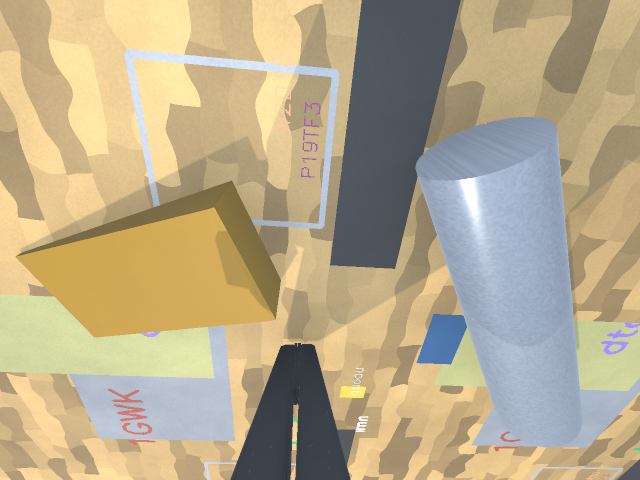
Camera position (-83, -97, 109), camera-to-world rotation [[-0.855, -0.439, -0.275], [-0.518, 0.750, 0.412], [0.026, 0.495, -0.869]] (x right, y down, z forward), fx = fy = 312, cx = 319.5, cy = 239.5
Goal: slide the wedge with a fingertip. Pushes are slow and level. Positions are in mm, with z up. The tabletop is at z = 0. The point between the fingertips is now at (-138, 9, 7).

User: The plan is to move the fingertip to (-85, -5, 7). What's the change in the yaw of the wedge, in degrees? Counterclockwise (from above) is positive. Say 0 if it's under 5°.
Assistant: 0

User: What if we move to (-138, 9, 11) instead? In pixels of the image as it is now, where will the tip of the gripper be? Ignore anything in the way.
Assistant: (297, 358)

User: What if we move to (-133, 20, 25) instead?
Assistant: (273, 396)

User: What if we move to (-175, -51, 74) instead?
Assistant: (544, 476)

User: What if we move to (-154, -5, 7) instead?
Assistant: (342, 345)
